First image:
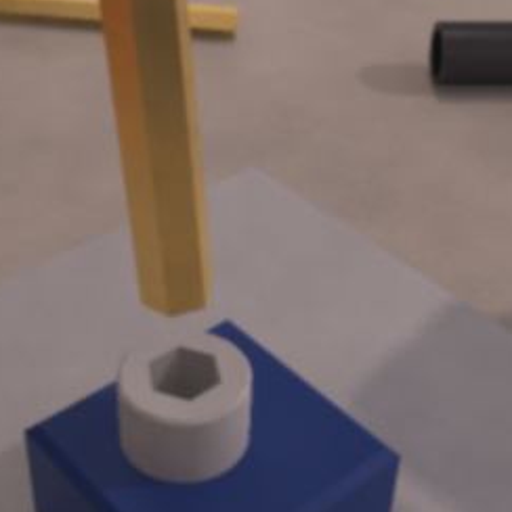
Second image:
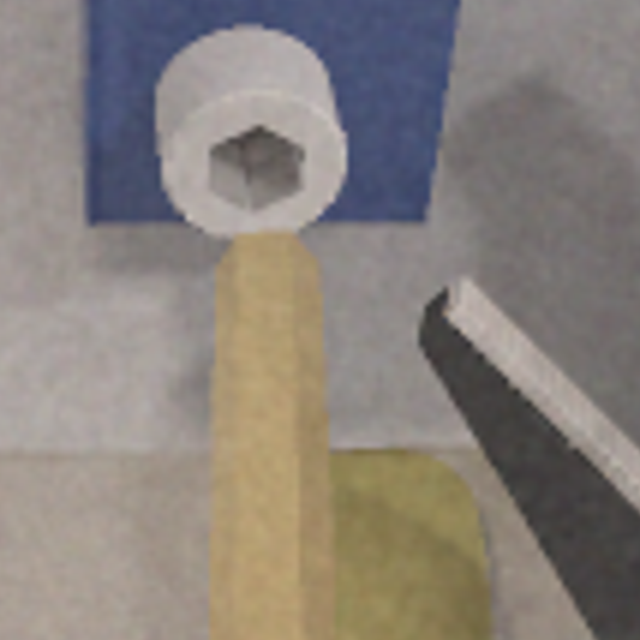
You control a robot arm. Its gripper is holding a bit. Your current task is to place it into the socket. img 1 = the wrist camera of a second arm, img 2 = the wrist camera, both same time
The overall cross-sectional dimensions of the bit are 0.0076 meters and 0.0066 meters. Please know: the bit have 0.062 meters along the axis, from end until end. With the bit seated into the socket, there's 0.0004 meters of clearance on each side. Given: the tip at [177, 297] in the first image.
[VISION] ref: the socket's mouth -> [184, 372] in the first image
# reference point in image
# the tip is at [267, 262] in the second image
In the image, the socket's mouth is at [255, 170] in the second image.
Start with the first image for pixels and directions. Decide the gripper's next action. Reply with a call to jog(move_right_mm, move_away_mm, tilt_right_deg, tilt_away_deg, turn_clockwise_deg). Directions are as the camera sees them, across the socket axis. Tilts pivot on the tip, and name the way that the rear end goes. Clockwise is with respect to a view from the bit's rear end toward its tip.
jog(0.6, 0.1, 5, -3, -21)
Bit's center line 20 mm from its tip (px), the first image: [157, 122]
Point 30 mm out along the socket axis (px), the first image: [182, 133]
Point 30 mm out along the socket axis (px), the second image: [304, 444]
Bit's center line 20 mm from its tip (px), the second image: [270, 463]
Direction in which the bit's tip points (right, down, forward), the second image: [0.10, -0.66, 0.74]
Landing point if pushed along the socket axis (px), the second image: [251, 175]
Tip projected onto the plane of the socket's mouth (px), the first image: [178, 373]
